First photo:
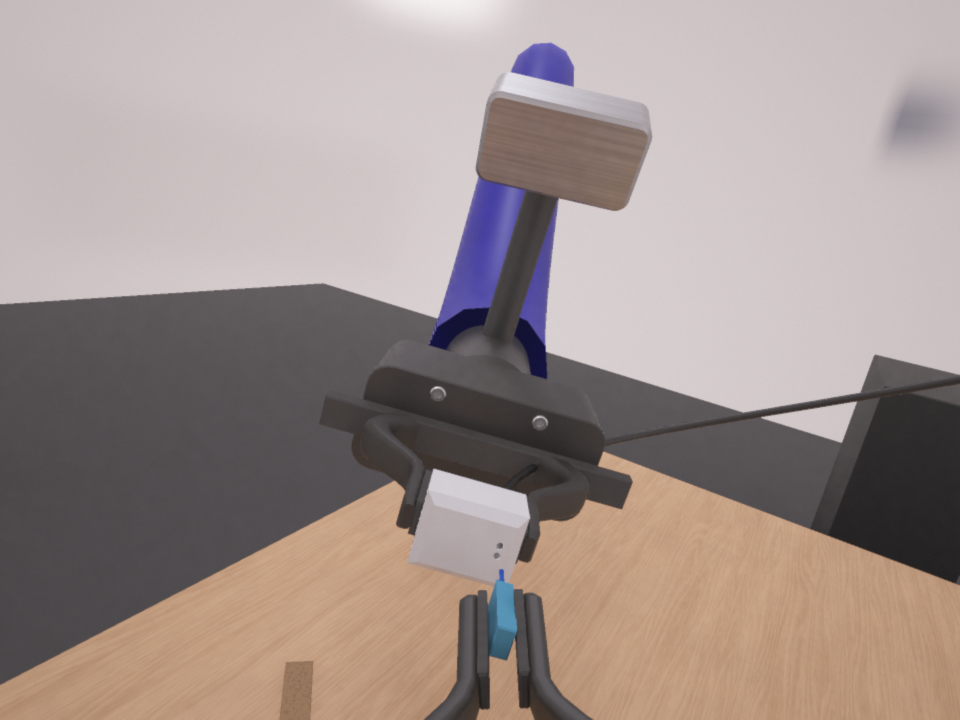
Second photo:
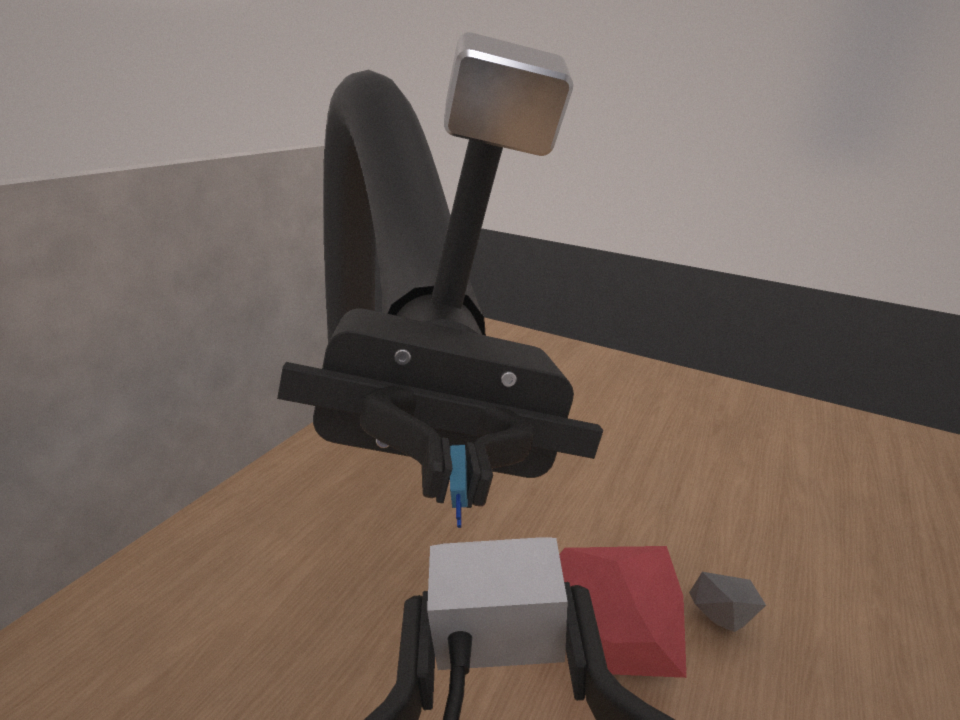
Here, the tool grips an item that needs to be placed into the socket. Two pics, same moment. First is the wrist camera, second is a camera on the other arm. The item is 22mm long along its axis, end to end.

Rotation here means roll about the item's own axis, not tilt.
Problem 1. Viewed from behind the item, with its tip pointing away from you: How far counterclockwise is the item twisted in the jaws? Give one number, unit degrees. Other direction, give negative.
-19
